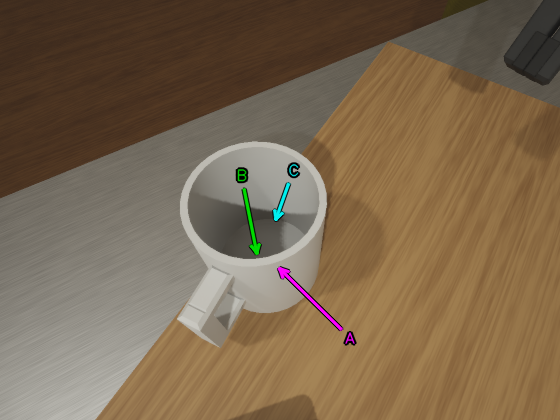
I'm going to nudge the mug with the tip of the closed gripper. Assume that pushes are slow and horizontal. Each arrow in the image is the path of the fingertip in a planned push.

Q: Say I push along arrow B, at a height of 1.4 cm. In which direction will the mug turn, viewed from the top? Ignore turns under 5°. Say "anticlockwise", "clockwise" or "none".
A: none
